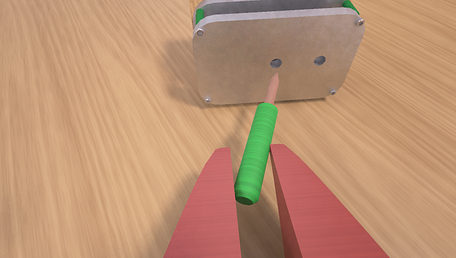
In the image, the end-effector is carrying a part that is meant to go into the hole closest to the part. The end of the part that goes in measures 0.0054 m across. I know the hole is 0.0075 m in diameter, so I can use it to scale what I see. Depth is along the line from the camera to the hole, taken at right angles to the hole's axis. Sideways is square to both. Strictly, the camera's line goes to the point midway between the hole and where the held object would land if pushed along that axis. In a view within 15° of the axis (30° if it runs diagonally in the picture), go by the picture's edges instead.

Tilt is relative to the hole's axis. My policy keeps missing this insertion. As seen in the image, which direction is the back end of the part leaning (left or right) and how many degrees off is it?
Left, 19 degrees
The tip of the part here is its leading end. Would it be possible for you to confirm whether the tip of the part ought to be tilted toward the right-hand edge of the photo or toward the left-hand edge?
It ought to be tilted toward the left-hand edge.
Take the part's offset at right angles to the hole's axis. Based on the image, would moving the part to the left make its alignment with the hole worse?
Yes
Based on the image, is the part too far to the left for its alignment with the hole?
Yes
